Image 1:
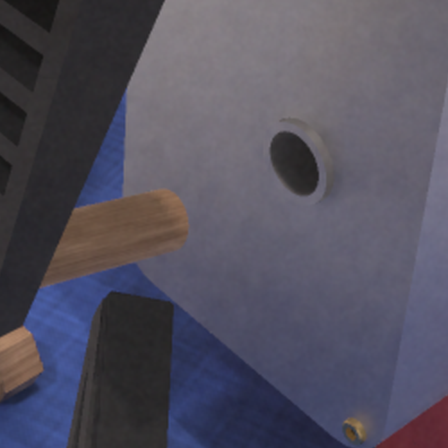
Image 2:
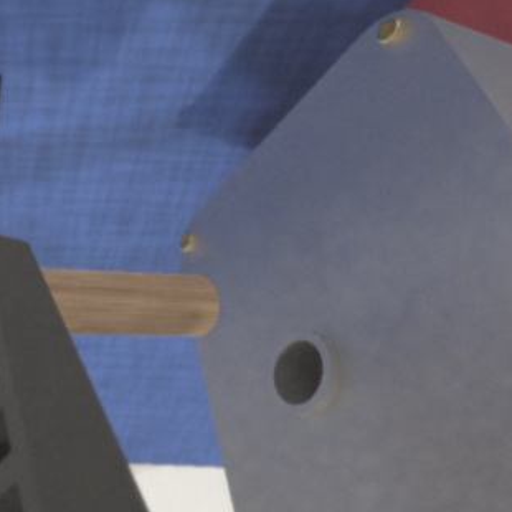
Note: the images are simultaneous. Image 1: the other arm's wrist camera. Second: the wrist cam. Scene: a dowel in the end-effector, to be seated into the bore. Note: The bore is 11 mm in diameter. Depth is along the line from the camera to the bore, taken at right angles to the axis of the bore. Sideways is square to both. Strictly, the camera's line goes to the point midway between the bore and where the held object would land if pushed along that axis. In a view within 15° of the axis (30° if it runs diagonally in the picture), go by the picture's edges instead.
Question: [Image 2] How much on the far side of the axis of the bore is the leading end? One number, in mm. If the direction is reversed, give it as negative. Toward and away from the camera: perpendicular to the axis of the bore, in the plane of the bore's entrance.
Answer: -1.2
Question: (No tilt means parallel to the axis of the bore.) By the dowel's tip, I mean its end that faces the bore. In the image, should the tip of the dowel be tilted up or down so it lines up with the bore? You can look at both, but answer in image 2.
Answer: down
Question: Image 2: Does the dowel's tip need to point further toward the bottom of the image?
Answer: Yes
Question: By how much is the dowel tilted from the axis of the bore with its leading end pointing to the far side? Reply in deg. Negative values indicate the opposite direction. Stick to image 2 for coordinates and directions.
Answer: 9
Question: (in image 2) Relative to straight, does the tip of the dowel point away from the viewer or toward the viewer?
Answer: away
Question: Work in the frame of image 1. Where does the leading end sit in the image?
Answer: [166, 220]
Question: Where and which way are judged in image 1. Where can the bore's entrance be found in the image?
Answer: [293, 163]
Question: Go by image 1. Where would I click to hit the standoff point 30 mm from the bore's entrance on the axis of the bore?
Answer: [147, 236]
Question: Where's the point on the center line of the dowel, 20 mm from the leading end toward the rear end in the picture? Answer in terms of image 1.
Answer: [64, 245]
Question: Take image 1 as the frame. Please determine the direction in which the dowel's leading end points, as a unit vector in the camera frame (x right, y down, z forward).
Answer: [0.72, -0.07, 0.69]
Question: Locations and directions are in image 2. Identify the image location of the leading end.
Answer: [196, 305]
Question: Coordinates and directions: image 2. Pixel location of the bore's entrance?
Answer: [297, 372]
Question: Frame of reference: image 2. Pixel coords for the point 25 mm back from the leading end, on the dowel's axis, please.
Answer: [59, 302]
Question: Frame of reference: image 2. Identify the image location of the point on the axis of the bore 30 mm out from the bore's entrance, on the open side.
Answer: [136, 333]
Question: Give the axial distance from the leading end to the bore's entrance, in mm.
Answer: 21.7 mm
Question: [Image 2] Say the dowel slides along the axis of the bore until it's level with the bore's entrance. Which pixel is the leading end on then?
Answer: [311, 334]
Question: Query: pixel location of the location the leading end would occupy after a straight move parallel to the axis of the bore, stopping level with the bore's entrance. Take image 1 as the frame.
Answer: [269, 169]
